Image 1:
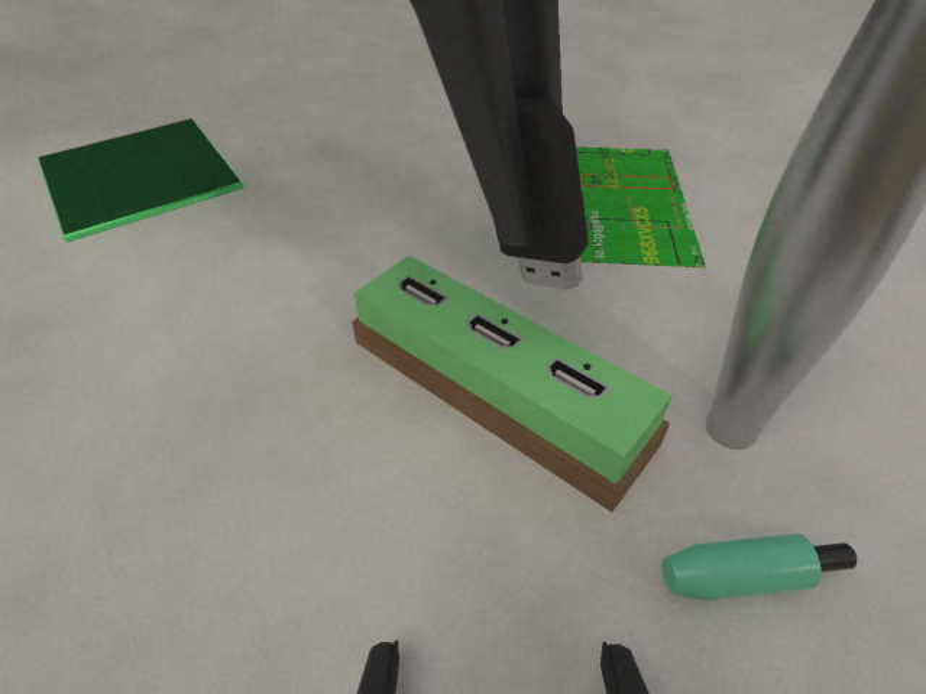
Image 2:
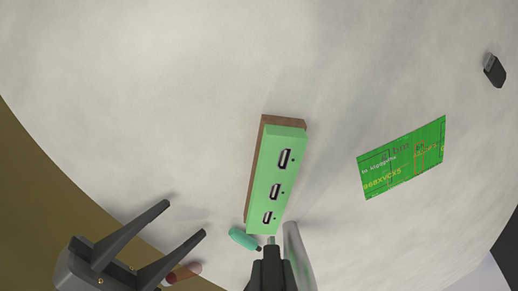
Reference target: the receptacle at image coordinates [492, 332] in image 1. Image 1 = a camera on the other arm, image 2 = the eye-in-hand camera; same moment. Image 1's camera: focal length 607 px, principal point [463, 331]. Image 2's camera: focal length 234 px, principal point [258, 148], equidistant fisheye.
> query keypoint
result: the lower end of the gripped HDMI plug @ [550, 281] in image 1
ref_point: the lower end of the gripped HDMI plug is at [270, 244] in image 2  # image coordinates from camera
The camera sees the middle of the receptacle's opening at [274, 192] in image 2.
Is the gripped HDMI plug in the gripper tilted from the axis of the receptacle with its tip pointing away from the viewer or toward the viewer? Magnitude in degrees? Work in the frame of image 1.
toward, 2°

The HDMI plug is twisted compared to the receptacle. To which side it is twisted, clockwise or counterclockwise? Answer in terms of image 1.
Counterclockwise

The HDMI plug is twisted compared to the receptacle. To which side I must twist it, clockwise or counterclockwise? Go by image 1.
Clockwise

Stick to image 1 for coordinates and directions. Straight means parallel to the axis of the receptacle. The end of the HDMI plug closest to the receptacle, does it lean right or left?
It leans right.

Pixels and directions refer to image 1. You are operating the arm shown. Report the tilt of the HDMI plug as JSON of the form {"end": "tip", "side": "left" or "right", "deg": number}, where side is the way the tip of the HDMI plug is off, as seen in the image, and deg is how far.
{"end": "tip", "side": "right", "deg": 14}

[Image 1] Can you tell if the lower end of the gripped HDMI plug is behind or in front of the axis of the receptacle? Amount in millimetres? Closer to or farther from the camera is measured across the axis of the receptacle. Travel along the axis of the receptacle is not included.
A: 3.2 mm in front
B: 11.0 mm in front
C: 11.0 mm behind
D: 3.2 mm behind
B

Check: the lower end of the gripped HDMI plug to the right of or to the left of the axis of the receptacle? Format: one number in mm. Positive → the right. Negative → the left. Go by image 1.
+13.2

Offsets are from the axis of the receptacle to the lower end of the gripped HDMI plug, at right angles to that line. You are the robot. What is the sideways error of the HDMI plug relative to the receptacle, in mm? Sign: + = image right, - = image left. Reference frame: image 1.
+13.2 mm
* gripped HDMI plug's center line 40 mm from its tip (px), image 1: [517, 108]
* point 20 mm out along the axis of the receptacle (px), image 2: [278, 216]
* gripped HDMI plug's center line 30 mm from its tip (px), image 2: [272, 283]
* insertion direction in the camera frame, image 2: [-0.06, -0.57, 0.82]
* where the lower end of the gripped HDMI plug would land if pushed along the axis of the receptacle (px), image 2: [266, 209]
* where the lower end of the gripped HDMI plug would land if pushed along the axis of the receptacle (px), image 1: [540, 366]

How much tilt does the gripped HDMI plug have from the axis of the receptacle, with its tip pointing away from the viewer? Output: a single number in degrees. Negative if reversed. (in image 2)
+14

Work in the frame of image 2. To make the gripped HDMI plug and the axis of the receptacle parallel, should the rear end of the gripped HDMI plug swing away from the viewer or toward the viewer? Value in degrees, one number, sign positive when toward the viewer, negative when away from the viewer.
-14
